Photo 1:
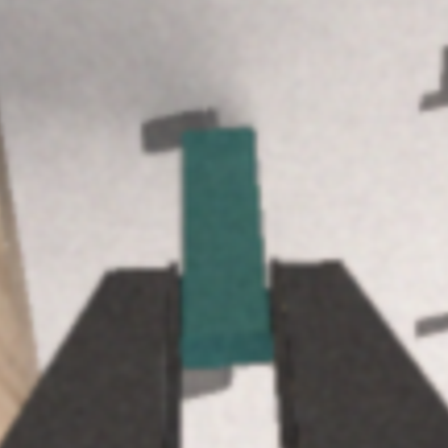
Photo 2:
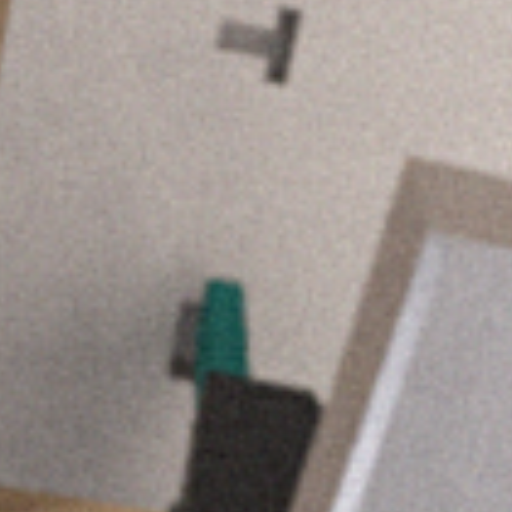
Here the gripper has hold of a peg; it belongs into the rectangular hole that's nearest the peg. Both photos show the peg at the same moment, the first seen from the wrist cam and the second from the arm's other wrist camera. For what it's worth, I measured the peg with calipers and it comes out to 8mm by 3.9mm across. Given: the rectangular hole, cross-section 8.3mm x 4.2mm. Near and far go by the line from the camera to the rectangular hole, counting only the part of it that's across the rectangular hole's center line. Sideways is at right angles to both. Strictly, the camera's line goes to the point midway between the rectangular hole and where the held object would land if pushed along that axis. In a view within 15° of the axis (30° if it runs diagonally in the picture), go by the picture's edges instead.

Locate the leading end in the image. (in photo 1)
(219, 144)
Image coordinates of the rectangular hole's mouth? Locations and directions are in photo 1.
(180, 131)
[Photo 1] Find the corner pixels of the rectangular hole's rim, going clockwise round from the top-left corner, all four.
(140, 122), (216, 106), (218, 141), (144, 156)
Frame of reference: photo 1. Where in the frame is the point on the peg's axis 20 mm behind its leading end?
(223, 249)
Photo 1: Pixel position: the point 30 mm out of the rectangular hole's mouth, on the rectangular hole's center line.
(275, 283)
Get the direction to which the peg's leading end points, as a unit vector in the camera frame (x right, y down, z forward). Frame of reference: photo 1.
[0.00, -0.61, 0.79]
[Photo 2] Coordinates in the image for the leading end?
(219, 313)
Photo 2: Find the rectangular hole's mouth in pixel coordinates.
(194, 343)
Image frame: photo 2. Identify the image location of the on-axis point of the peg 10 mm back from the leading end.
(221, 366)
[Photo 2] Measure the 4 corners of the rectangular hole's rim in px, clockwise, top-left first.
(182, 300), (222, 307), (206, 385), (166, 378)
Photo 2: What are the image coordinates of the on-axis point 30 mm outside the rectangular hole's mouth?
(215, 435)
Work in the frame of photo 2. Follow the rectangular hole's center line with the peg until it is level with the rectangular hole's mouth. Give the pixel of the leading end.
(218, 310)
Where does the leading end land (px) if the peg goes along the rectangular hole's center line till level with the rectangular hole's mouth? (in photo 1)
(215, 138)
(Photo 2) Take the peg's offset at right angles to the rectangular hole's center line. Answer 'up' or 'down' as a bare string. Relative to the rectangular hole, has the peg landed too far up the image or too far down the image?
up
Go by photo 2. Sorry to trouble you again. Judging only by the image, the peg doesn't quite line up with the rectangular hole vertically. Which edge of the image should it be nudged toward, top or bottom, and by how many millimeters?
Bottom, 3.4 mm
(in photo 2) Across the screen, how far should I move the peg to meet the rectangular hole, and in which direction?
2.4 mm to the left
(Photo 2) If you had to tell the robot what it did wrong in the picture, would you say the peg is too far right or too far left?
I'd say it's too far right.
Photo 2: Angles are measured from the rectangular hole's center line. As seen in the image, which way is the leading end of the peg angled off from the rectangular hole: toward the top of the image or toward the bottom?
top
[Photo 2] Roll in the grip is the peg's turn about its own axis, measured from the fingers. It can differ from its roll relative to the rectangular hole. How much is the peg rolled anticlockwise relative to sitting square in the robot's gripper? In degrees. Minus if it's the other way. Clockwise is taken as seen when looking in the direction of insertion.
2
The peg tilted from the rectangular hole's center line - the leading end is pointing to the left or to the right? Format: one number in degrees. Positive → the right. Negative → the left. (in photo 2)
3
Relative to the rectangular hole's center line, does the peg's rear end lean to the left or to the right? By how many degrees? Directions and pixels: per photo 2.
left, 3 degrees
